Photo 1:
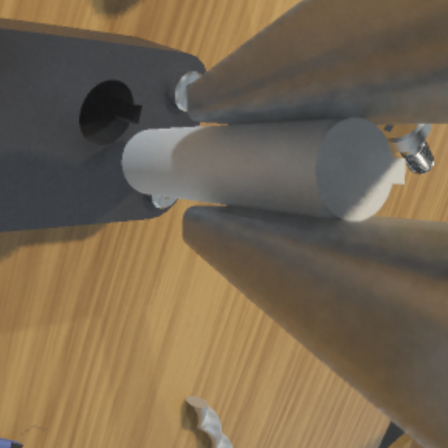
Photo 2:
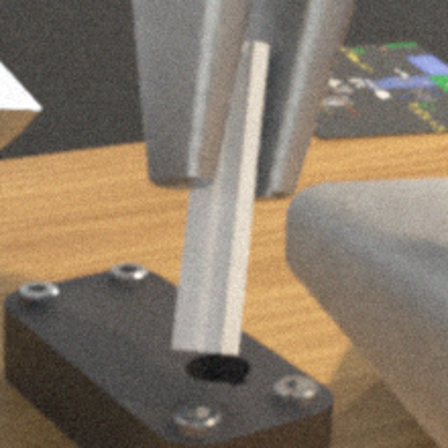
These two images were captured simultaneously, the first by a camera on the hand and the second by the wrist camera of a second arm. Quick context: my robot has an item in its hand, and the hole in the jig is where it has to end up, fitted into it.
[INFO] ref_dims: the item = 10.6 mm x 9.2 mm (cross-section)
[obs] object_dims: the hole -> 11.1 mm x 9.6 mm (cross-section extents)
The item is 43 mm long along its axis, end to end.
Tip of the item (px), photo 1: (152, 162)
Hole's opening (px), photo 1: (107, 112)
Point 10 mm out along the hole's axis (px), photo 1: (153, 134)
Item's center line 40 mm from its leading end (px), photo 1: (333, 168)
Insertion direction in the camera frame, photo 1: [-0.72, -0.33, 0.61]
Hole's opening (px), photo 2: (218, 367)
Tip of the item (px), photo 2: (204, 351)
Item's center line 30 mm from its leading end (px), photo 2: (228, 138)
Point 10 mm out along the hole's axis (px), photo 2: (219, 302)
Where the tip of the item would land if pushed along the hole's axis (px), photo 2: (203, 390)
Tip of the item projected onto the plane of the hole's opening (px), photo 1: (126, 149)
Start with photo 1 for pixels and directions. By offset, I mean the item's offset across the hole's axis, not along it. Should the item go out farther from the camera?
No
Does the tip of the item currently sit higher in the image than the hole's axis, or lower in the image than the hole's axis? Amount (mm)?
Lower, 3.5 mm
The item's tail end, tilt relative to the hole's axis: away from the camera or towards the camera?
Towards
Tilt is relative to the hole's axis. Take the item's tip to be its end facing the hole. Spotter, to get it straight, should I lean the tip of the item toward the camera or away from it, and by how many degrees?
Toward the camera, 24°
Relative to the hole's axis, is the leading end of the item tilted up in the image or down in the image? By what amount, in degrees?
Down, 10°
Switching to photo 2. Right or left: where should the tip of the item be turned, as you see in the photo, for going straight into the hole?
right
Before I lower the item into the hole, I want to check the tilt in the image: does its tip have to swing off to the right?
Yes
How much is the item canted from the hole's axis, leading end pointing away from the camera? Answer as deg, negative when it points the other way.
-25
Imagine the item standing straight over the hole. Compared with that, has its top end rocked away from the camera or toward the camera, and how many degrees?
Away from the camera, 25 degrees.
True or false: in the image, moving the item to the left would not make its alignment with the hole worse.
False
